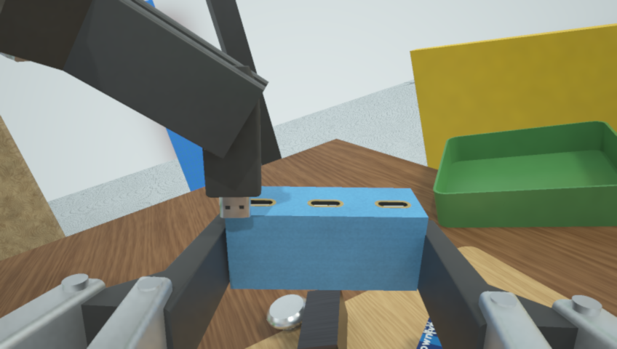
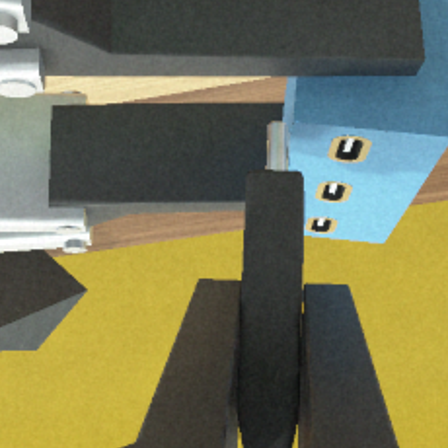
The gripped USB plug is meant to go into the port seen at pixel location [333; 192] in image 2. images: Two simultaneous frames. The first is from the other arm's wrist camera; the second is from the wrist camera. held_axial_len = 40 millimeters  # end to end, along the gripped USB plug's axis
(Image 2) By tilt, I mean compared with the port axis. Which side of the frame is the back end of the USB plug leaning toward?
Right
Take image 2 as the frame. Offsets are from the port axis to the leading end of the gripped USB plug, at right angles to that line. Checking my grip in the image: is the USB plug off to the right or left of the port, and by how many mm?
Left, 8.0 mm
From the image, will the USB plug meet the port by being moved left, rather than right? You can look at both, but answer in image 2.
No
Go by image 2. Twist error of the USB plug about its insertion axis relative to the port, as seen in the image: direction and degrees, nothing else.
counterclockwise 5°
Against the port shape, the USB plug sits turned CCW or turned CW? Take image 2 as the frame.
CCW
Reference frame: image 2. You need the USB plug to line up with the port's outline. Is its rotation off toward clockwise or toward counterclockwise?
It's off toward counterclockwise.
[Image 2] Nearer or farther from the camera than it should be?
nearer
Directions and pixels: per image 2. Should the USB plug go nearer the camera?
No
